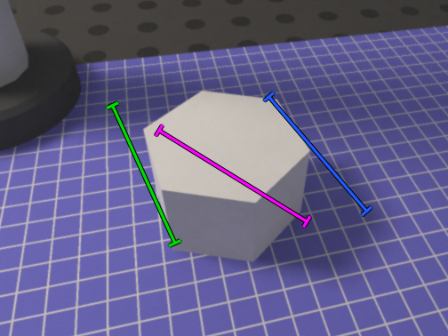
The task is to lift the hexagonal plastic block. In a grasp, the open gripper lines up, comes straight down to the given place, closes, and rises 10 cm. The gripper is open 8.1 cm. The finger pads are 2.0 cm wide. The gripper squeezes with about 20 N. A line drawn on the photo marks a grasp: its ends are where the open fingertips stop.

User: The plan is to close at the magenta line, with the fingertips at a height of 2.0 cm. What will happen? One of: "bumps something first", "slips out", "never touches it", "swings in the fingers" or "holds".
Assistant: holds
